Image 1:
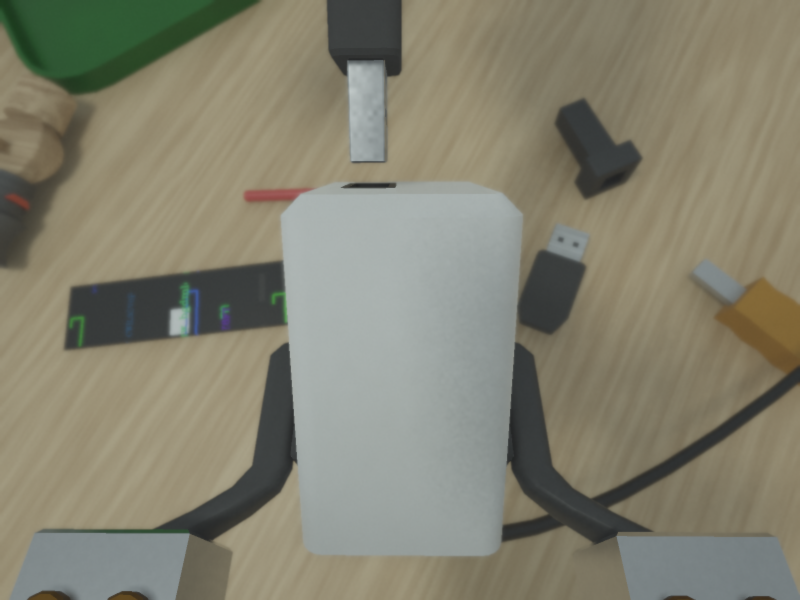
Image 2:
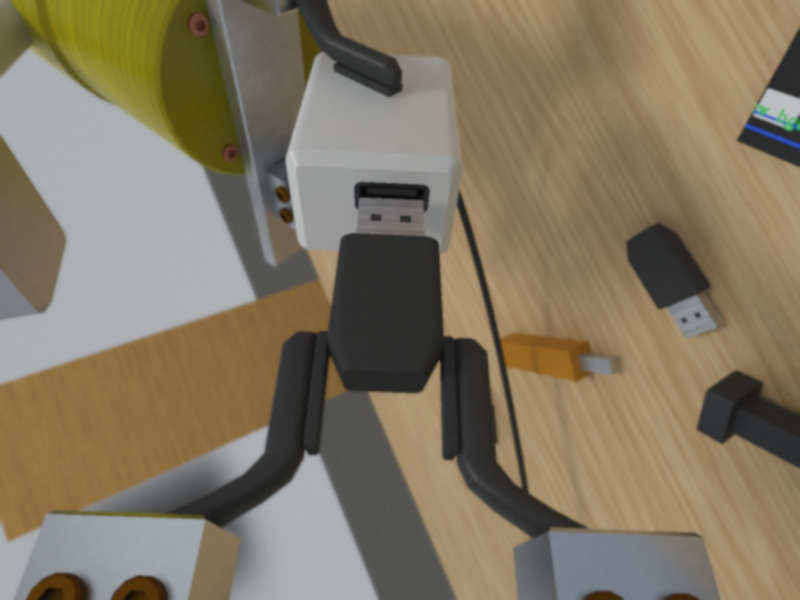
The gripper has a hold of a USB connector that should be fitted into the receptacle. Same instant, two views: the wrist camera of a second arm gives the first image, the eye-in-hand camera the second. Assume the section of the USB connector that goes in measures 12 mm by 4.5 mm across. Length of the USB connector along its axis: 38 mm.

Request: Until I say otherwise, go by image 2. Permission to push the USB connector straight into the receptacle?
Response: Yes. It's lined up and straight, so push it straight in.
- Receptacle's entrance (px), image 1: (370, 185)
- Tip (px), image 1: (370, 162)
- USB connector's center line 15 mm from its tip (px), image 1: (368, 41)
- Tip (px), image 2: (391, 207)
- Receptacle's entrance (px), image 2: (391, 198)
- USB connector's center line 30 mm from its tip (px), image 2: (385, 335)
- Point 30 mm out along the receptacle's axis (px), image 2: (386, 319)
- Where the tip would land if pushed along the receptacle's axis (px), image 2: (391, 198)
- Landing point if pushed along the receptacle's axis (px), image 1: (370, 185)

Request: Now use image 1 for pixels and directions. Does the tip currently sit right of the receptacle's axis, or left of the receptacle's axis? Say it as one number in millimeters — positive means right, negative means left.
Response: 0.0

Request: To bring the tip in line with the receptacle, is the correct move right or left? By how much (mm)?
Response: 0.0 mm
